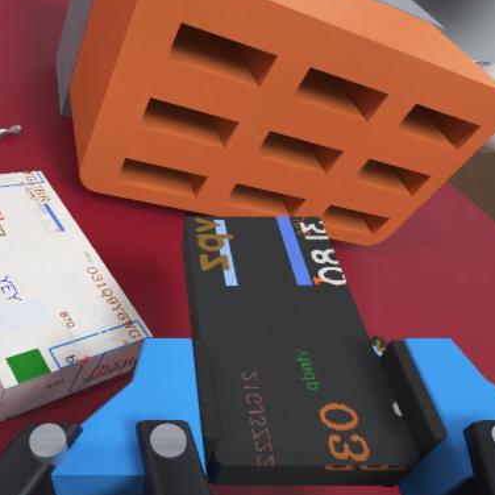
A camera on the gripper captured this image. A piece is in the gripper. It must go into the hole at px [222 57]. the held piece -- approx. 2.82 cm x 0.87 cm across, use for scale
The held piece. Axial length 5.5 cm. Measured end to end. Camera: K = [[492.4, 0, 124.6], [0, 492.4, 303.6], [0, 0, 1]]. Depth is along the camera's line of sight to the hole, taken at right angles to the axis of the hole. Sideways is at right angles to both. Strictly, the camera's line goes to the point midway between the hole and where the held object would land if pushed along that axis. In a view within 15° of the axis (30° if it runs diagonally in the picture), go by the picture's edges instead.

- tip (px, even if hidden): (247, 229)
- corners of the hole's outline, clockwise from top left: (181, 22), (278, 55), (259, 88), (166, 59)
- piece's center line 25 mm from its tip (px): (270, 318)
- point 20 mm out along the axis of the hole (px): (243, 98)
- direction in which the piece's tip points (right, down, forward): [0.00, -0.75, 0.66]
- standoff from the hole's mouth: 52 mm
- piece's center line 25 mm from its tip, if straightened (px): (285, 322)
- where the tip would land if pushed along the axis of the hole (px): (195, 102)
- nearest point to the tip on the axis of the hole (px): (287, 182)

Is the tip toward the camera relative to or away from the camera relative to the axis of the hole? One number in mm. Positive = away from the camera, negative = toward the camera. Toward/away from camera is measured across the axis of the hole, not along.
8

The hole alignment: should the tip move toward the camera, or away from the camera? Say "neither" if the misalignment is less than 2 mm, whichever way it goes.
toward

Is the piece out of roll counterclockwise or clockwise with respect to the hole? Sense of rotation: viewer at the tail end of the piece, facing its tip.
counterclockwise

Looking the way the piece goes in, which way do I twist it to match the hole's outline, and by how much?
Clockwise, 20°

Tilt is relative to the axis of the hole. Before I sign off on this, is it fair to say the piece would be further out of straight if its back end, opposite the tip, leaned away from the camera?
No

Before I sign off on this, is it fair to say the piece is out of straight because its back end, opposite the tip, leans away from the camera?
No
